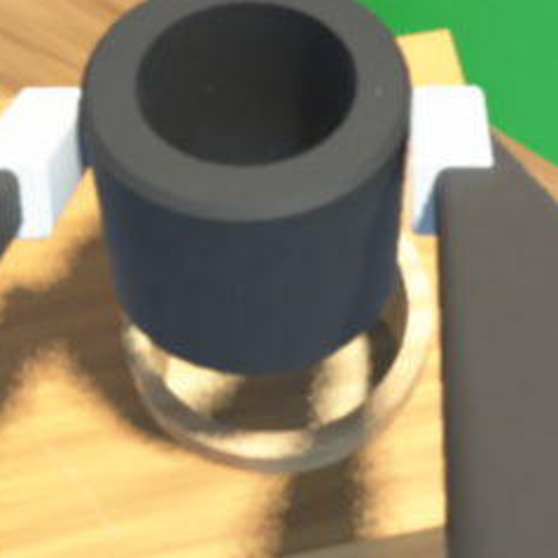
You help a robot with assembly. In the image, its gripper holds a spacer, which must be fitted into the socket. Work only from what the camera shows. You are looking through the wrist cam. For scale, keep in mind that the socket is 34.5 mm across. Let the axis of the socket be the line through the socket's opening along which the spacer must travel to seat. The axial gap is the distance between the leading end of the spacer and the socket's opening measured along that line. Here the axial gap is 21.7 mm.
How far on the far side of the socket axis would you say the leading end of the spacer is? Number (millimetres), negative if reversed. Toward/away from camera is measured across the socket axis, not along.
-3.0
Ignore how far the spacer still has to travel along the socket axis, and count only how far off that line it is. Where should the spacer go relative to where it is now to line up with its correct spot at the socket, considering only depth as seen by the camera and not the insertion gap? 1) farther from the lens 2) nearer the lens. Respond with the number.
1
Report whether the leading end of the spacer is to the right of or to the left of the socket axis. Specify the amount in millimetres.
left, 1.8 mm
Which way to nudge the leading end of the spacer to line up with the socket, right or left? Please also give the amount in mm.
right, 1.8 mm
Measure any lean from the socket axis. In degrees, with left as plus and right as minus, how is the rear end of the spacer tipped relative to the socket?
-2°
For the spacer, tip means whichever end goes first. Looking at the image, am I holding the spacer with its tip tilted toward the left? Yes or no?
Yes
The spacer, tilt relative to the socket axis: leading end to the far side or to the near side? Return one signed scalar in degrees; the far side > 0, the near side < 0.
-6
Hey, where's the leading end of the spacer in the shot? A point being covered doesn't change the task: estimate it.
[256, 249]
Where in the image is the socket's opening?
[278, 307]
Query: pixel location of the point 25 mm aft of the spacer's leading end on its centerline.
[249, 110]
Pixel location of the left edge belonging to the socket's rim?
[145, 324]
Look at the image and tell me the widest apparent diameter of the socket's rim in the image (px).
265 px
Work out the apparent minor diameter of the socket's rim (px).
237 px
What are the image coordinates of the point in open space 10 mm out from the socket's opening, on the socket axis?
[274, 271]
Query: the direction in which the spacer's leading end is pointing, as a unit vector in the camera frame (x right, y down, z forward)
[-0.06, 0.65, 0.76]
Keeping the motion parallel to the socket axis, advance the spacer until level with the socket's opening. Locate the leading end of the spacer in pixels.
[266, 329]
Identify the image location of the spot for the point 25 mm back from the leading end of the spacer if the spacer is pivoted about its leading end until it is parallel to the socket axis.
[241, 132]
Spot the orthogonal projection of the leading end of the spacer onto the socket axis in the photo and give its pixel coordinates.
[269, 225]
